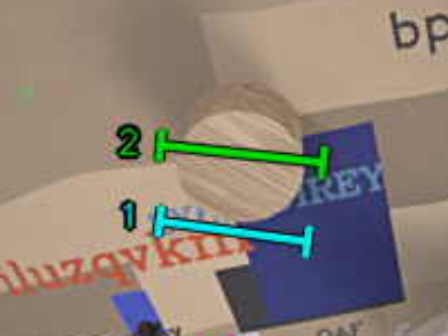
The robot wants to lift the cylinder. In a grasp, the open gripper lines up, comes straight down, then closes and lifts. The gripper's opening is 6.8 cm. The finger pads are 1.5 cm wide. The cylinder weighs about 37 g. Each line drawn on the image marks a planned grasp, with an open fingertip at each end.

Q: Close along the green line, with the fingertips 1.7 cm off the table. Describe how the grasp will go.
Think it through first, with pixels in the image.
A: Open fingertips: [160, 145] and [323, 162]
Way in: clear.
The fingers overlap it by 1.3 cm from their tips.
Width at the pads: 4.9 cm
Once gripped, the pads press on it head-on.
Weight: about 37 g
Center of mass: [241, 151], 0.1 cm horizontally from the middle of where it's gripped
The pads can hold that.
Answer: It's held firmly, and lifts cleanly.
